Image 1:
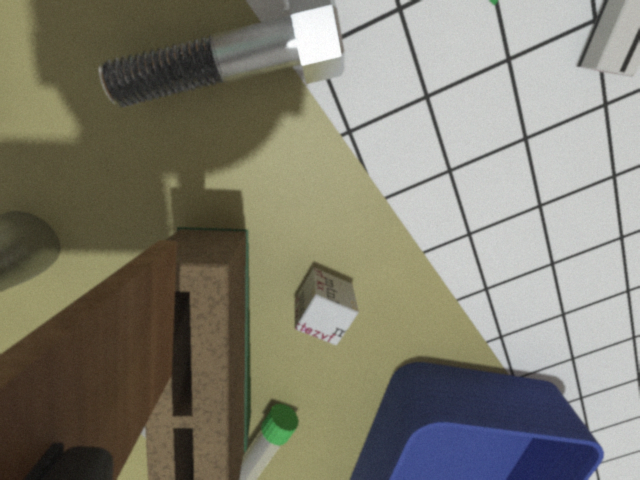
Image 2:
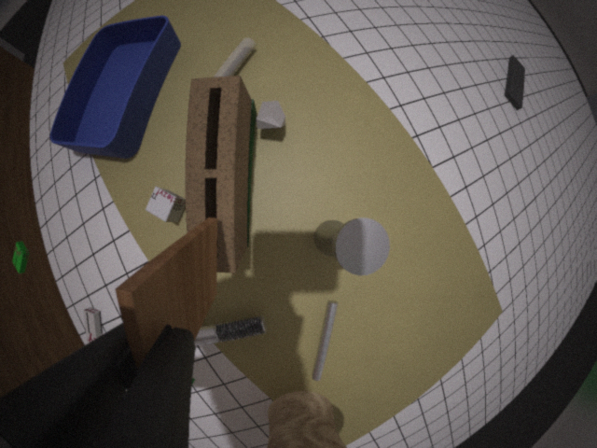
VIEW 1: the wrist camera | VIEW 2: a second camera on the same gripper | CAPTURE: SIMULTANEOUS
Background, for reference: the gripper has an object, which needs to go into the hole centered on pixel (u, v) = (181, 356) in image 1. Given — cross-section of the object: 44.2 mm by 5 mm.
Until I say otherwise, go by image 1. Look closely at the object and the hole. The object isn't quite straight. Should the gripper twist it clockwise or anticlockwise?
anticlockwise

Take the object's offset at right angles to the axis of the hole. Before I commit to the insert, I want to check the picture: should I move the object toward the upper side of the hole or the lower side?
Move it toward the lower side in the picture.

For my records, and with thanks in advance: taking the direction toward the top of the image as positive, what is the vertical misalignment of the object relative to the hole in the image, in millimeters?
+19.7 mm

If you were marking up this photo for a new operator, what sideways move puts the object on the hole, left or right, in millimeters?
Right, 1.2 mm
